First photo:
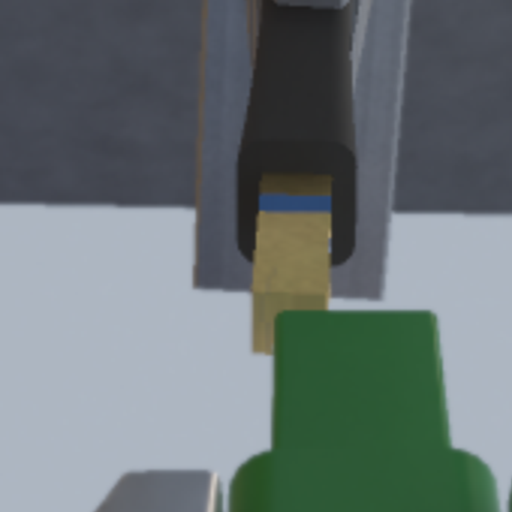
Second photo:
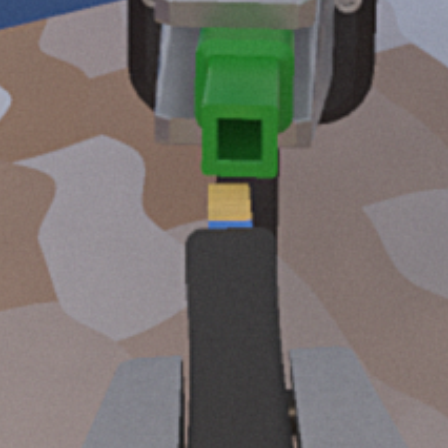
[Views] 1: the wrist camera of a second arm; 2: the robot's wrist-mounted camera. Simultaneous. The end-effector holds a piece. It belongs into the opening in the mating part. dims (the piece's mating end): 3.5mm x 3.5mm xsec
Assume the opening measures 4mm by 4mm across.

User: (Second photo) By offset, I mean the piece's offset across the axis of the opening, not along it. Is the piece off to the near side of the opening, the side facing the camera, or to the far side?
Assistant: far
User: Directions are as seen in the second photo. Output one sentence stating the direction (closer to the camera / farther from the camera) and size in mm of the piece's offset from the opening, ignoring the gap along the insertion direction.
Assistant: The piece is 2.9 mm farther from the camera.
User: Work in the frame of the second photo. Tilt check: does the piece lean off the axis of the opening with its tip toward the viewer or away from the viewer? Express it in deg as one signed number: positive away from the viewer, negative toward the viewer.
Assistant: 2
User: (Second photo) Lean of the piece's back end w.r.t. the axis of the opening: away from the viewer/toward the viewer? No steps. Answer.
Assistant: Toward
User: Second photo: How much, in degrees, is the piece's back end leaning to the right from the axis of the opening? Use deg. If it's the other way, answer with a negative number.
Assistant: 3
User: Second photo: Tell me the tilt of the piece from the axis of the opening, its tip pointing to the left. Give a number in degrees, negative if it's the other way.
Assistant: 3
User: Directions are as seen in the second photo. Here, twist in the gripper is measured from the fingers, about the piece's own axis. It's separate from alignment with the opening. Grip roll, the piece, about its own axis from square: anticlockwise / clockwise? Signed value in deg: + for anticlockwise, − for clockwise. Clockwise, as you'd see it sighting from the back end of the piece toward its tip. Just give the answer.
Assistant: -3
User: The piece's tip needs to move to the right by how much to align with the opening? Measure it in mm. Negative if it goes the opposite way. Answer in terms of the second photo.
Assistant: 0.5
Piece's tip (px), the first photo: (289, 324)
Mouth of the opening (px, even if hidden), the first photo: (355, 382)
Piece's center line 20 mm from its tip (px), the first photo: (300, 132)
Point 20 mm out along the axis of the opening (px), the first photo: (348, 192)
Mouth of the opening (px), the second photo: (239, 140)
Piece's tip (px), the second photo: (228, 202)
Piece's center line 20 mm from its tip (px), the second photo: (233, 315)
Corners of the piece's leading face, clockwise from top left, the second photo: (207, 183), (248, 183), (248, 221), (208, 221)
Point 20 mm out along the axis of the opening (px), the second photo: (231, 241)
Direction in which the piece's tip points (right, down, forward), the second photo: [-0.02, -0.16, 0.99]
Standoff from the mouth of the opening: 6.8 mm
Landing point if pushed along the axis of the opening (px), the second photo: (231, 170)
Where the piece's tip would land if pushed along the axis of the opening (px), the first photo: (288, 397)
